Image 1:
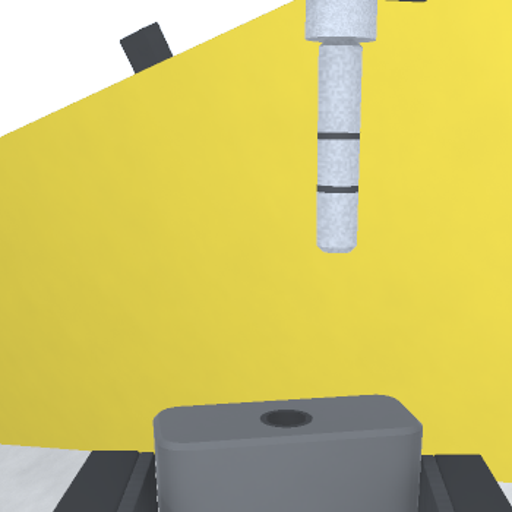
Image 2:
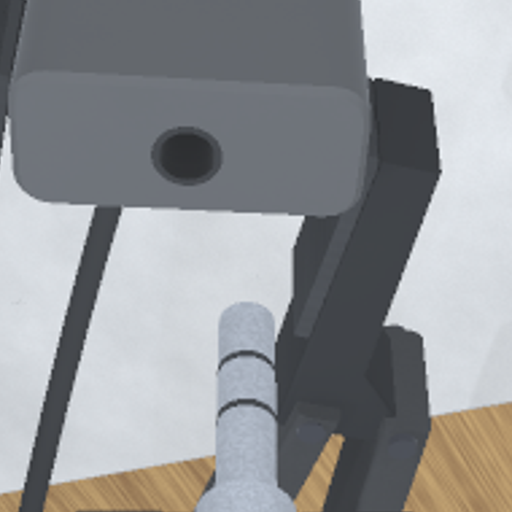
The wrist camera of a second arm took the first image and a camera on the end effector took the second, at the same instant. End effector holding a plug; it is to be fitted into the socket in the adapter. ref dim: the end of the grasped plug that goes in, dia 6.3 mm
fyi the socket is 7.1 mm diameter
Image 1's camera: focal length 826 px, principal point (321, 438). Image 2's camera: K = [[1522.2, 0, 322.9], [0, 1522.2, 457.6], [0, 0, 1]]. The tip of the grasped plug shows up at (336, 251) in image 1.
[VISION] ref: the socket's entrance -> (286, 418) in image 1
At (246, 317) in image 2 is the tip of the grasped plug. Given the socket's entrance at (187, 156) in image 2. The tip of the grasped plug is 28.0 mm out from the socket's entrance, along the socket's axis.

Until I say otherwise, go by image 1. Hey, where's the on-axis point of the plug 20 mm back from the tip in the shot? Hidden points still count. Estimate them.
(339, 114)
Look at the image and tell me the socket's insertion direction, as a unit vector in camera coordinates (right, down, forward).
[-0.01, 0.93, 0.36]
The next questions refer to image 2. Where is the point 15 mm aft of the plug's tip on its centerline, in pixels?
(246, 410)
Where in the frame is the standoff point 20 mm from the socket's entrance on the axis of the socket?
(181, 258)
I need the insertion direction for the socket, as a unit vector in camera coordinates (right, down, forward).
[-0.03, -0.73, 0.69]
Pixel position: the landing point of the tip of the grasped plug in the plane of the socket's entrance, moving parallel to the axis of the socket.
(247, 171)
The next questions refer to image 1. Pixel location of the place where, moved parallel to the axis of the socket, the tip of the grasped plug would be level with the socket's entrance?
(333, 418)
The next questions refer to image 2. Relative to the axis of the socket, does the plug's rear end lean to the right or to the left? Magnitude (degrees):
0°
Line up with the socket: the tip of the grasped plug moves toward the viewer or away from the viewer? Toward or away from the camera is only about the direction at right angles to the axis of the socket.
toward
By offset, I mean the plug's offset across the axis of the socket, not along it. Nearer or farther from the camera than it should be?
farther
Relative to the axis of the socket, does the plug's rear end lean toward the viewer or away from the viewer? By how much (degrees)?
0°
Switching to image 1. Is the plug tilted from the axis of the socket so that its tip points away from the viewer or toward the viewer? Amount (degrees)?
0°
